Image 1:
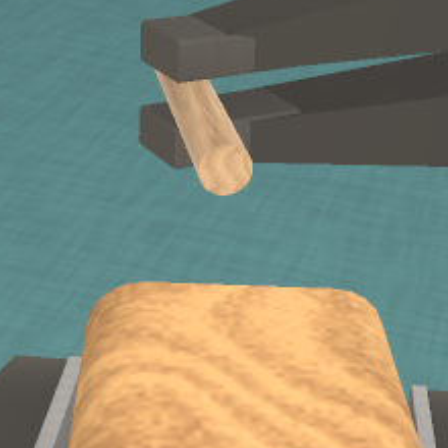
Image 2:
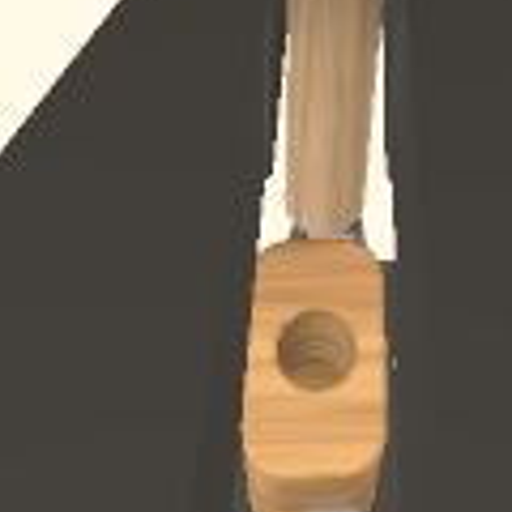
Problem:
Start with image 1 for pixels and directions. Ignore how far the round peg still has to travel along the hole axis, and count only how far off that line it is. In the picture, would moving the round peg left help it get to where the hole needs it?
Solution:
Yes

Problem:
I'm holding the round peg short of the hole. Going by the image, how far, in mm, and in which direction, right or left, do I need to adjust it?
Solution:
1.7 mm, left

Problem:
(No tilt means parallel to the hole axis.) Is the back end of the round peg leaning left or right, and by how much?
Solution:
Left, 8°
